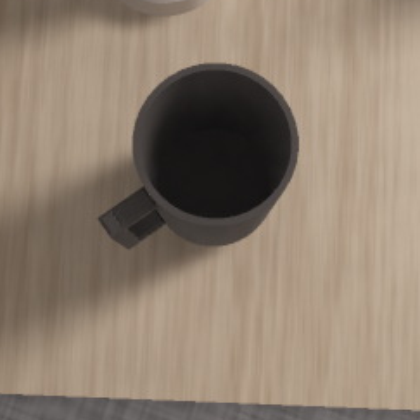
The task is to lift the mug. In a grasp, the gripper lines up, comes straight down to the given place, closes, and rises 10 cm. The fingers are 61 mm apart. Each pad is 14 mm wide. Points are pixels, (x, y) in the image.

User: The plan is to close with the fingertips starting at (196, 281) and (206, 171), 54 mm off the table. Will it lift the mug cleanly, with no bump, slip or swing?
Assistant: Yes
